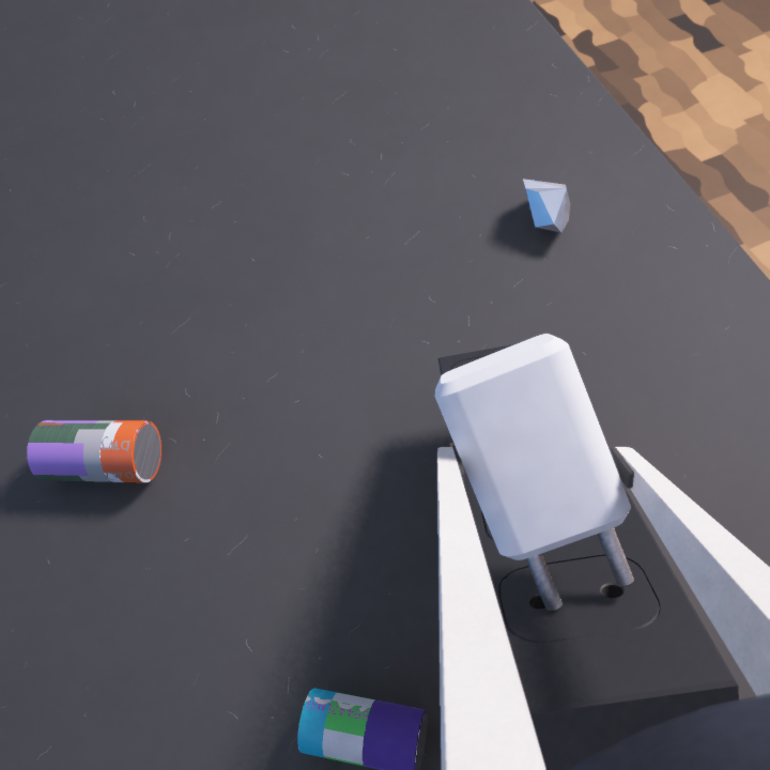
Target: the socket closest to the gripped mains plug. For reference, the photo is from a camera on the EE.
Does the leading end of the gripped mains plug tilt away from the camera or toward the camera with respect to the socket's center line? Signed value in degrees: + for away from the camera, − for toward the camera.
-12
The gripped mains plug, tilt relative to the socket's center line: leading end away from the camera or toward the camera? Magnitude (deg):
Toward, 12 deg
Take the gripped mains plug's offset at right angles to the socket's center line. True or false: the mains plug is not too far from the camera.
True
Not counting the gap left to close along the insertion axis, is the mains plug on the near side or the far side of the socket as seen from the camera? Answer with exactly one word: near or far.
near
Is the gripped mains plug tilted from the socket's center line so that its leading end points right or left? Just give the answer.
Right
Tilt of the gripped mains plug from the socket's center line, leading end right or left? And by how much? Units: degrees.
Right, 14 deg
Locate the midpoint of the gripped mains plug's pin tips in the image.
(590, 595)
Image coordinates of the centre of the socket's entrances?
(575, 595)
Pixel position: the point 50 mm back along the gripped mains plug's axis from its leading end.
(519, 417)
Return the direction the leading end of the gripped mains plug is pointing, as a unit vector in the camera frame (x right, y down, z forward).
[0.39, 0.92, 0.11]
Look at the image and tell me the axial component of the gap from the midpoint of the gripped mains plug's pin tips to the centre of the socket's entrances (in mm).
2.7 mm
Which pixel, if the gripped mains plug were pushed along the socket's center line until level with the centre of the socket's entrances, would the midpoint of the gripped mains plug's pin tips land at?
(591, 604)
